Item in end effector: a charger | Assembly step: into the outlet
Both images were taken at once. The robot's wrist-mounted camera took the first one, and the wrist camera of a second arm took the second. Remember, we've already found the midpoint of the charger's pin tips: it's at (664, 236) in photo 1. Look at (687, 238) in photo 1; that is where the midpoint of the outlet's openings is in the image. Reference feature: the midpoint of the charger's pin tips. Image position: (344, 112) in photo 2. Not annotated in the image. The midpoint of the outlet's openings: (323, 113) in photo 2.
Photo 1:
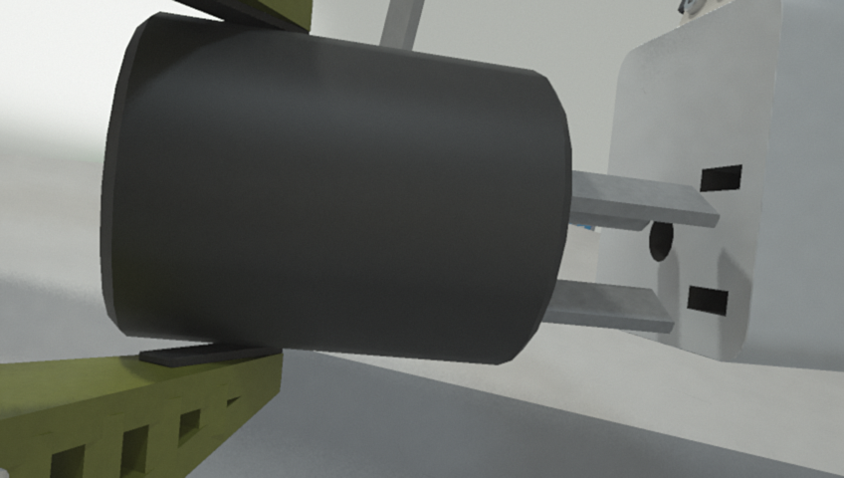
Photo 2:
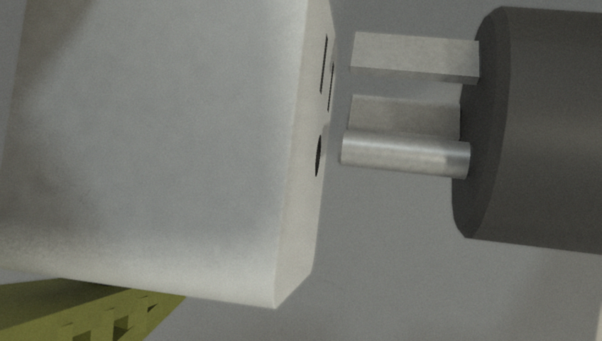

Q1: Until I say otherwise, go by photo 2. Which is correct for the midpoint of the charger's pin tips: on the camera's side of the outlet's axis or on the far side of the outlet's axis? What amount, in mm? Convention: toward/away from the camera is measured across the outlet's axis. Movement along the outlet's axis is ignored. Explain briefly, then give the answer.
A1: Photo 2: tip at (344, 112), outlet at (323, 113)
Photo 1: tip at (664, 236), outlet at (687, 238)
Let g be the gap along the axis, d the offset away from photo 2's camera, and s the offset downward in photo 2
s ≈ -0.4 mm
In photo 2 it looks 2.9 mm out along the axis: 0.99 g + 0.1 d = 2.9
In photo 1 it looks 0.1 mm across the axis (down is positive): 0.98 d + 0.21 s = 0.1
Solving: g = 2.9 mm, d = 0.2 mm
Answer: Far side, 0.2 mm
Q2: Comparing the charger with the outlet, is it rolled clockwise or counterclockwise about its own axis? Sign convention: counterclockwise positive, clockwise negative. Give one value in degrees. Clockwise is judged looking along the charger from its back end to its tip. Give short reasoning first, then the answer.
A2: Across its tip, its midline runs from (337, 162) to (351, 68)
Matched to the outlet, that would run from (337, 172) to (351, 54)
So it's rolled about 29° clockwise
Answer: -29
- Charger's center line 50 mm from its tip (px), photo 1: (193, 181)
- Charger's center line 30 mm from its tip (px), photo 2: (575, 135)
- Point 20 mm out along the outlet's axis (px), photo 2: (472, 127)
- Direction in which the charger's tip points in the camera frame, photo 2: [-0.99, -0.11, 0.13]
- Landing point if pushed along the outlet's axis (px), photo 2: (323, 110)
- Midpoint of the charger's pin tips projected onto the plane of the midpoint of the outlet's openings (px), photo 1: (689, 239)
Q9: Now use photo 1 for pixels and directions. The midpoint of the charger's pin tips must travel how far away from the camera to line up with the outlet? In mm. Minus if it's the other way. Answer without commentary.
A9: 0.4
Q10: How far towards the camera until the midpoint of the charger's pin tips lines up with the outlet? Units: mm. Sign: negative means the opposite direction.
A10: -0.4
